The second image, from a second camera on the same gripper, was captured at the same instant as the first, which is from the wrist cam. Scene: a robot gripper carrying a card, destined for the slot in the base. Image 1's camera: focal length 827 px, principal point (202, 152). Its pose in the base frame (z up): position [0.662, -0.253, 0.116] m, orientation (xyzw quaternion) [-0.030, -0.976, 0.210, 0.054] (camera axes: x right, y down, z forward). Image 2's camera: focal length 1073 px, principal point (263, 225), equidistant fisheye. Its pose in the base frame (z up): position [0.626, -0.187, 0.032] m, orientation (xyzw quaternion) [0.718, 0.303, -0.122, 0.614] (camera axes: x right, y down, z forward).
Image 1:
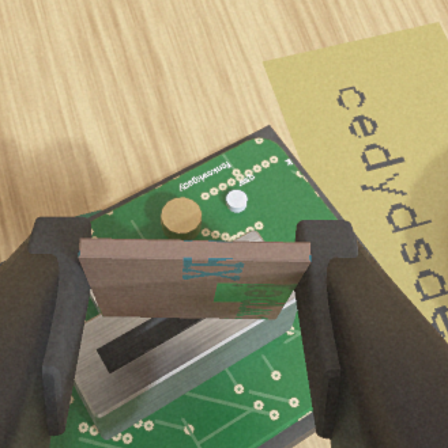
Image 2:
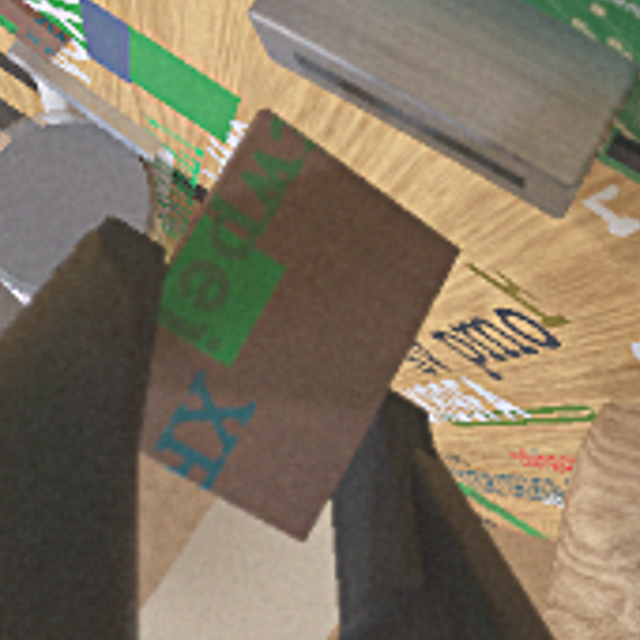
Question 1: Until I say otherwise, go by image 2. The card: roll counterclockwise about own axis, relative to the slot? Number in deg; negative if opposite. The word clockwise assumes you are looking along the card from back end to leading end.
-32.0
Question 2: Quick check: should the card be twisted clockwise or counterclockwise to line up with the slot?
counterclockwise
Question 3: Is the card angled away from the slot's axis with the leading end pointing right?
no
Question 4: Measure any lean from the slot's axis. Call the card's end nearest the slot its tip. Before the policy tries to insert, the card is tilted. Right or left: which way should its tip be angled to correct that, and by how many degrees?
Right, 2.4 degrees
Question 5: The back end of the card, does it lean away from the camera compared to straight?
No
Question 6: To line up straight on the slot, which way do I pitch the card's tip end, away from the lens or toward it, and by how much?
Toward the lens, 9.4°
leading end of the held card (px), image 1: (189, 310)
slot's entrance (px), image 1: (180, 316)
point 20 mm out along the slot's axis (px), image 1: (179, 261)
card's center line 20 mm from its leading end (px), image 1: (192, 276)
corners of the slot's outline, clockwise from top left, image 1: (95, 349), (246, 263), (261, 285), (109, 374)
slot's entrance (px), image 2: (407, 119)
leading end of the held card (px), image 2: (363, 181)
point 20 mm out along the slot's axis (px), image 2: (299, 295)
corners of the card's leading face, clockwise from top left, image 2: (258, 109), (266, 106), (462, 248), (450, 249)
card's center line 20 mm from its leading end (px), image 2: (259, 367)
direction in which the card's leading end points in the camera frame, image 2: [0.49, -0.84, 0.24]
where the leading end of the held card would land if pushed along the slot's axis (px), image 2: (406, 111)
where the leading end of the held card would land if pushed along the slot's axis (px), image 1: (189, 330)
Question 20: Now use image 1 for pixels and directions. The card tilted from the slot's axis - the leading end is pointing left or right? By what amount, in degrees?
0.8° left
